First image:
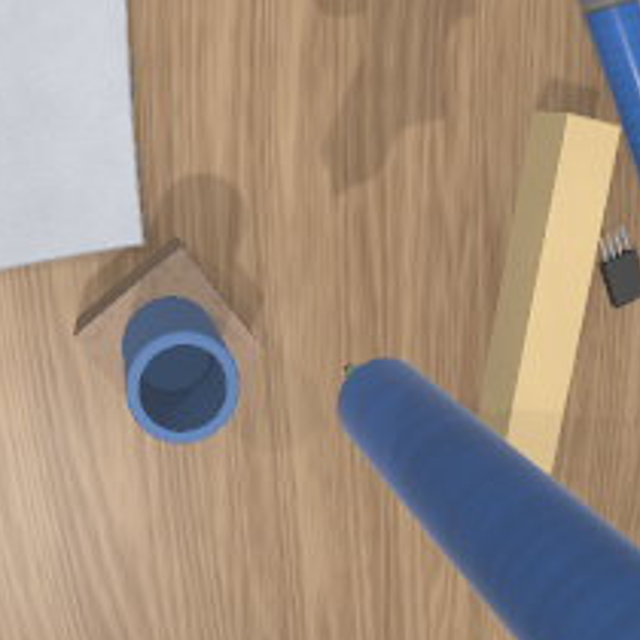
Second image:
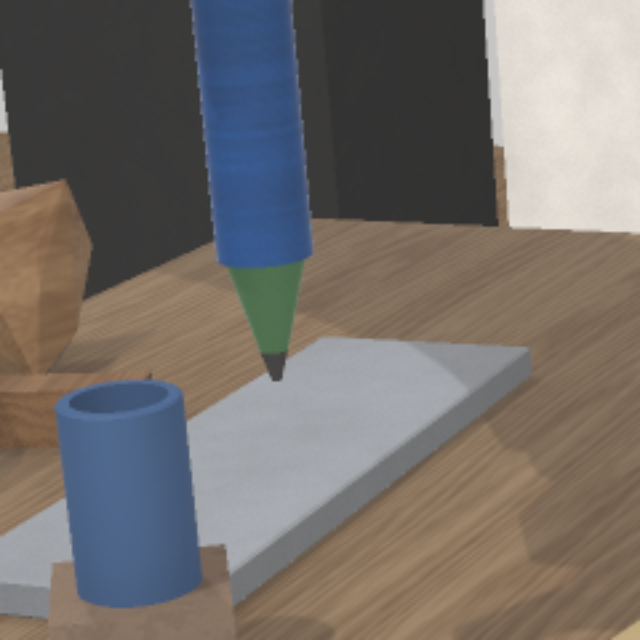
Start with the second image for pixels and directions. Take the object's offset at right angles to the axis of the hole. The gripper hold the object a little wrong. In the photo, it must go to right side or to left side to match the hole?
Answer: Left side
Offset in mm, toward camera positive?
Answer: 15.4 mm
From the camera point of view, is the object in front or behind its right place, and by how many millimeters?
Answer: In front, 15.4 mm
